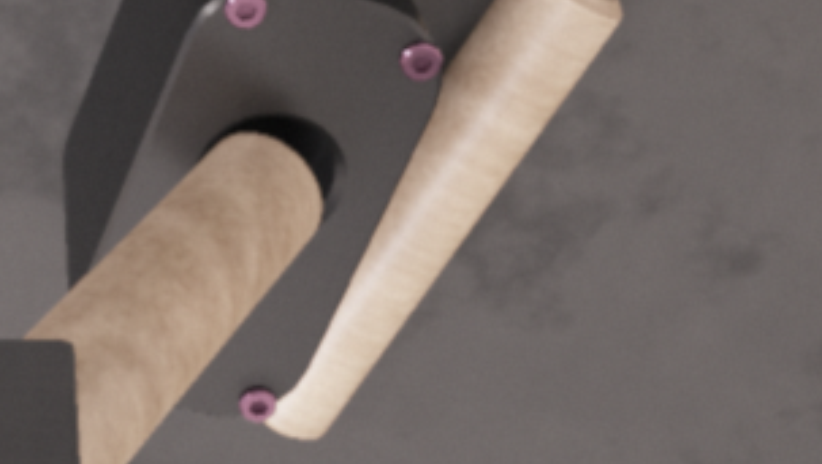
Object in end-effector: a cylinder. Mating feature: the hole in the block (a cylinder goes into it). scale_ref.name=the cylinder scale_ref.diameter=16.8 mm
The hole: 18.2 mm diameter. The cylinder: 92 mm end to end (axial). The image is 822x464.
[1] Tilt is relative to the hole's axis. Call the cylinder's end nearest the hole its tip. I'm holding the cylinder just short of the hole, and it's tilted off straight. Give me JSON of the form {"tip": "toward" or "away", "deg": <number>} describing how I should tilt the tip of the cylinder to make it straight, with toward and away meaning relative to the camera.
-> {"tip": "toward", "deg": 11}
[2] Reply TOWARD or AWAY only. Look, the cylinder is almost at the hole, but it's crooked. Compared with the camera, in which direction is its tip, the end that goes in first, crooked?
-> AWAY
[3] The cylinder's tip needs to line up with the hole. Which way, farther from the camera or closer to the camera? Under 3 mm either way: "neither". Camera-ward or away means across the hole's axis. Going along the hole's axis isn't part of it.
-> neither
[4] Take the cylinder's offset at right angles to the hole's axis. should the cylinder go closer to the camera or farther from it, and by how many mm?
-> farther from the camera, 1.5 mm
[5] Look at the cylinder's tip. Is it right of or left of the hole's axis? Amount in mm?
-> left, 0.5 mm
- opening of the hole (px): (270, 178)
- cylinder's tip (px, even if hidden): (268, 185)
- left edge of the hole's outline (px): (205, 193)
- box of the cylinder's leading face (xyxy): [225, 141, 312, 228]
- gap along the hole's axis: 3.5 mm
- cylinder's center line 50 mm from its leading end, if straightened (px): (336, 457)
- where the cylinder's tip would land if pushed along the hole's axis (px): (264, 170)
